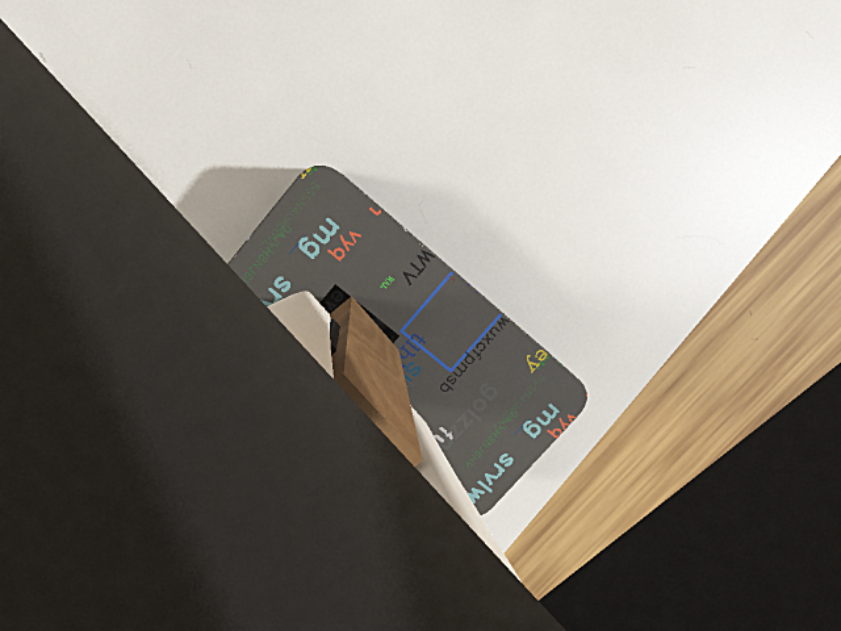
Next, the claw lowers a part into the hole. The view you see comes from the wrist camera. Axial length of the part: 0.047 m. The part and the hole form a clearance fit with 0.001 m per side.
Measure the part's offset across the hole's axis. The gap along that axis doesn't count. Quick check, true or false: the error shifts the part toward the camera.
False
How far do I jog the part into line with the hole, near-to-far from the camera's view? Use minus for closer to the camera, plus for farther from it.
-0.8 mm
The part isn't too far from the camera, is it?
Yes, it is.
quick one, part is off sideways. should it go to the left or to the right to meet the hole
to the left
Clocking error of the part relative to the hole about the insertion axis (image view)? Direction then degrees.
CW 10 deg
